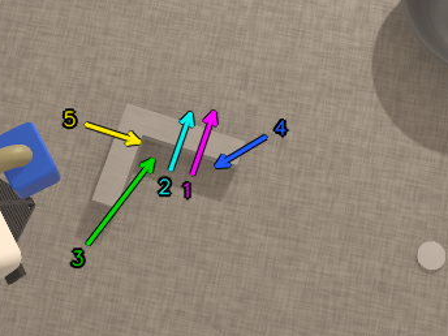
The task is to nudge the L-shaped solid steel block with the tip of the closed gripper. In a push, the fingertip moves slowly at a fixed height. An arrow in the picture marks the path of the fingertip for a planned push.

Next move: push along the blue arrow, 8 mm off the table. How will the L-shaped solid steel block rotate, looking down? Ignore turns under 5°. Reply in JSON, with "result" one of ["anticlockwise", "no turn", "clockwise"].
{"result": "clockwise"}

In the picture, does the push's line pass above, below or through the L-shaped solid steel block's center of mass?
Below it

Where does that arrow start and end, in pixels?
From (265, 137) to (217, 165)
